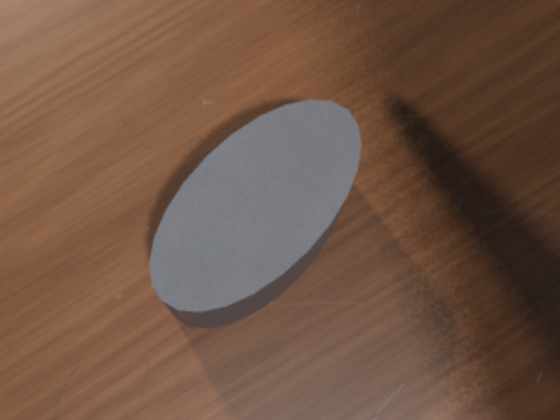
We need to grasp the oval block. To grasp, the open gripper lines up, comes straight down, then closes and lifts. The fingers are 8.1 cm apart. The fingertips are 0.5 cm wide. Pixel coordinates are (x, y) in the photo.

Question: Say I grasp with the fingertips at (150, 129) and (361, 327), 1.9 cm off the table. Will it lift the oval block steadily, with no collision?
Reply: Yes.
